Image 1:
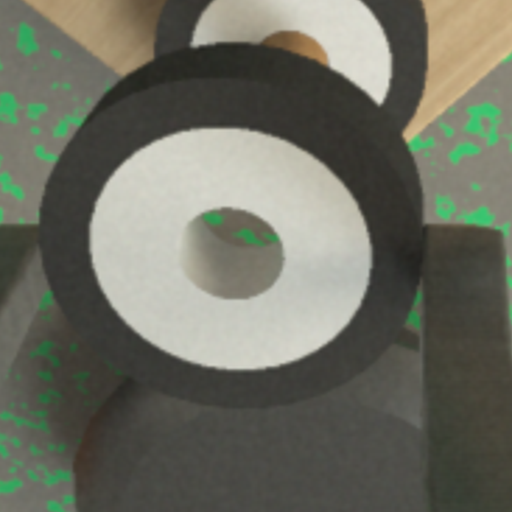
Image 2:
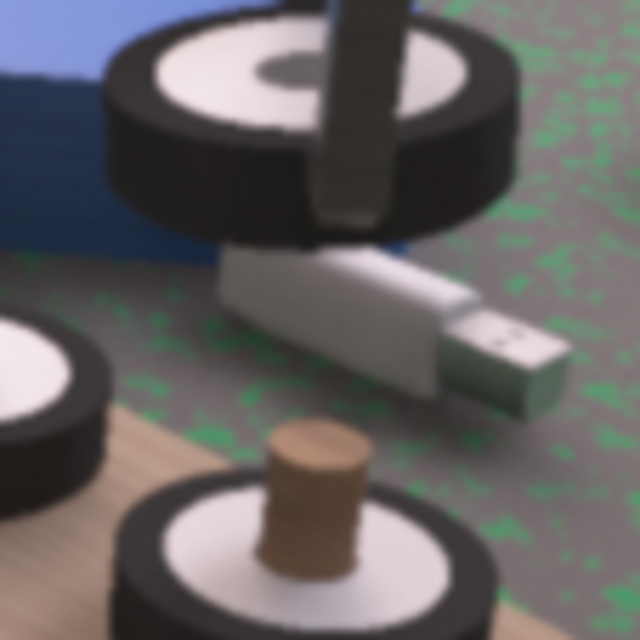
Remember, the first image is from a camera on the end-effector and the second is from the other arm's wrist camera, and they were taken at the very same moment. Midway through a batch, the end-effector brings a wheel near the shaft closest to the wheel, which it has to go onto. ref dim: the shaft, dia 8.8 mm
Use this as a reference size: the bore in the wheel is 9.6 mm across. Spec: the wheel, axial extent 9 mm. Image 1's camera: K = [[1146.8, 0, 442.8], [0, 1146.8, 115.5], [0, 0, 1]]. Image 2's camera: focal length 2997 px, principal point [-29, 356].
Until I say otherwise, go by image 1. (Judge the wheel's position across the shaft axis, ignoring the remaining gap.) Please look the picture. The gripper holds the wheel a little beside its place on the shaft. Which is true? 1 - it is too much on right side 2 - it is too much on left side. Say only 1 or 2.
2

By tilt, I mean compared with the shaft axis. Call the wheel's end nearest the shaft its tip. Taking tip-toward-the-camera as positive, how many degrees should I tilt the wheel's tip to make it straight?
6 degrees

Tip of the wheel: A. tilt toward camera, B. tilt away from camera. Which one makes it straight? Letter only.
A

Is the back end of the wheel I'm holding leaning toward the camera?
Yes.

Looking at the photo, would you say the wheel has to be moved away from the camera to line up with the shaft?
Yes

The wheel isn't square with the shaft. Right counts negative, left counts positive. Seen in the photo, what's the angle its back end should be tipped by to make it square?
-2°
